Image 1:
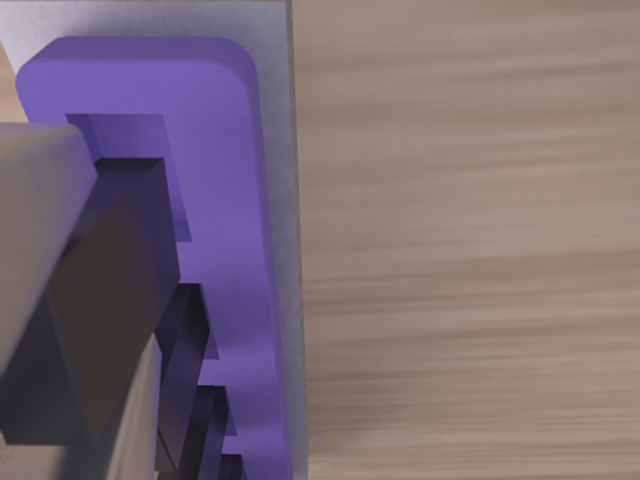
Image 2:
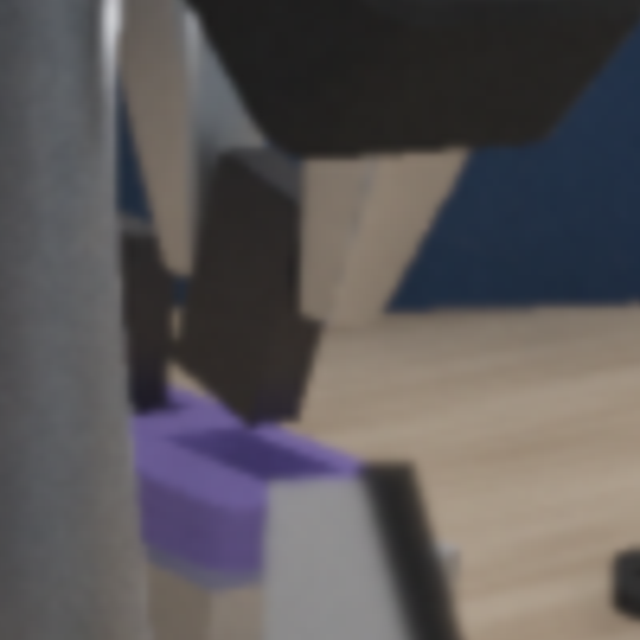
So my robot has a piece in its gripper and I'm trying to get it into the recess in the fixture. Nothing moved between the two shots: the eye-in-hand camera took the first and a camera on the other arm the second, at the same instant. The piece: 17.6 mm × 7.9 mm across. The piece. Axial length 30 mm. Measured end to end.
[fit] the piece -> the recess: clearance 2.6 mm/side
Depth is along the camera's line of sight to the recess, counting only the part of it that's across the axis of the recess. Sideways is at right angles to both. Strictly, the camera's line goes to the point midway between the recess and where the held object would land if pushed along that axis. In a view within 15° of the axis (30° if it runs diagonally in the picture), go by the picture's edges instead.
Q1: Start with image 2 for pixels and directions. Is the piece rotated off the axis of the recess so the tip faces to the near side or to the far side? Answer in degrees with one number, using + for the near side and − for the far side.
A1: -12
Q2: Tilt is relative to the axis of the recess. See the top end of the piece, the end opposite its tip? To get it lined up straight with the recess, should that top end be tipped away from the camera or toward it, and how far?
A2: Away from the camera, 12 degrees.
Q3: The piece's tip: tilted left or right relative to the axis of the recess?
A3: Left
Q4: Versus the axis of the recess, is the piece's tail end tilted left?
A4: No
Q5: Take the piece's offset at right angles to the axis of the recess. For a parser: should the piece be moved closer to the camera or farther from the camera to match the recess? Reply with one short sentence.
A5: It should be moved farther from the camera.
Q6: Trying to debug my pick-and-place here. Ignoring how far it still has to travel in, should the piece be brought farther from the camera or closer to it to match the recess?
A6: Farther
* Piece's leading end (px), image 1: (144, 220)
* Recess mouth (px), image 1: (135, 184)
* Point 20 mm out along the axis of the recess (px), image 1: (83, 282)
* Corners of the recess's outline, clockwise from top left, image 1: (64, 113), (162, 114), (192, 242), (112, 241)
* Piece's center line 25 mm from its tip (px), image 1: (52, 333)
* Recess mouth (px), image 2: (251, 453)
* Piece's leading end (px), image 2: (232, 392)
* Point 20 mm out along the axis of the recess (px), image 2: (263, 300)
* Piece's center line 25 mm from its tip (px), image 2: (278, 213)
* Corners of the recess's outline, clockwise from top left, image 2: (156, 436), (237, 426), (347, 471), (266, 482)
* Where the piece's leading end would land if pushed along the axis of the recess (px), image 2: (227, 457)
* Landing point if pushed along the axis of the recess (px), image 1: (160, 184)
